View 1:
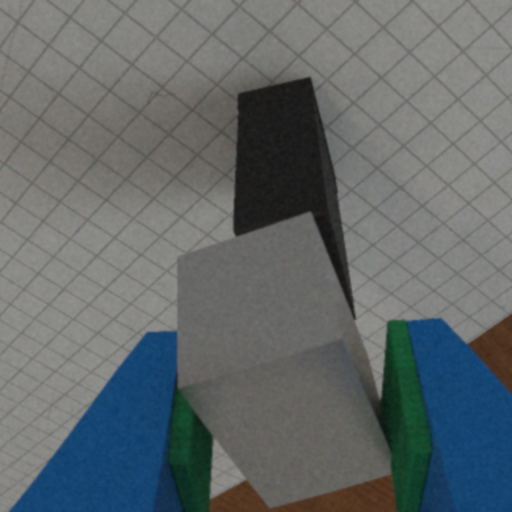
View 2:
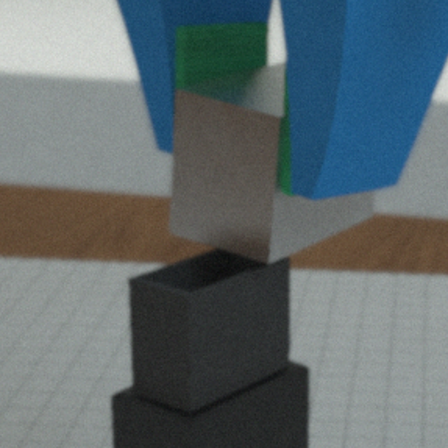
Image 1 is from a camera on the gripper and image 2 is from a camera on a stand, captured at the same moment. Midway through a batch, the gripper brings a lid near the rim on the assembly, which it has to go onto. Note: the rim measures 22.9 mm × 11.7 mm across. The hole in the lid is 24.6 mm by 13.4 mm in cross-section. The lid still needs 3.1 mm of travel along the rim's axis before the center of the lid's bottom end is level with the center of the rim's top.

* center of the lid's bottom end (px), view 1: (279, 308)
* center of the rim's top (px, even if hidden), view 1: (303, 357)
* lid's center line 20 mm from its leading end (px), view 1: (298, 422)
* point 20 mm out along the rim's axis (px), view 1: (310, 464)
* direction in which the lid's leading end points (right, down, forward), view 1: [-0.12, -0.53, 0.84]
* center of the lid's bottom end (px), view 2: (274, 225)
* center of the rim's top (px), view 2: (211, 267)
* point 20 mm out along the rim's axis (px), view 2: (209, 135)
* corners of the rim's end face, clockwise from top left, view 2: (128, 278), (232, 242), (290, 257), (188, 296)
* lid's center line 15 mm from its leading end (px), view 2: (281, 132)
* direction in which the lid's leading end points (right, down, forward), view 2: [-0.10, 0.91, 0.40]
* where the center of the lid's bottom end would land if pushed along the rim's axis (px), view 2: (274, 244)
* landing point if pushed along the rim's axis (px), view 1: (279, 292)

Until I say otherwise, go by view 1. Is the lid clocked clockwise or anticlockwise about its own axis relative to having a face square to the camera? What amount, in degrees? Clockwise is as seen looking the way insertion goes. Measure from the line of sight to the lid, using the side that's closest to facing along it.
anticlockwise, 12.4°

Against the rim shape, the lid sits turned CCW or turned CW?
CCW

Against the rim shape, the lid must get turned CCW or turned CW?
CW

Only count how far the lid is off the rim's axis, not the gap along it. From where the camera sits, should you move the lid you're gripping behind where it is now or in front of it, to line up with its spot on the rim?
Behind

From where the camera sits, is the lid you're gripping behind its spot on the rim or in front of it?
In front

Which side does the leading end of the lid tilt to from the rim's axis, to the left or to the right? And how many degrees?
left, 5.0°

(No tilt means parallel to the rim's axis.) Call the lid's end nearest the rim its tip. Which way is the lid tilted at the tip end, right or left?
Left

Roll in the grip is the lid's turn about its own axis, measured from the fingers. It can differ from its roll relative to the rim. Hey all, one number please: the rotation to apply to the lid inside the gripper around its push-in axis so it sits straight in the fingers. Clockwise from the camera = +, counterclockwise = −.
16.3°

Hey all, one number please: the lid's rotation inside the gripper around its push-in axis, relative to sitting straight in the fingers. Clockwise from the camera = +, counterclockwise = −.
-16.3°

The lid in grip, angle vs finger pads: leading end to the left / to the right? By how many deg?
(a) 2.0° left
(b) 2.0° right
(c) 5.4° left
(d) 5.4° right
c

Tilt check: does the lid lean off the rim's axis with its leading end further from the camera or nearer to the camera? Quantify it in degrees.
further, 1.0°

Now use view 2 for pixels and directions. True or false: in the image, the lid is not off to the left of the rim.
True

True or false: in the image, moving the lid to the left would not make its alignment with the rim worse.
True
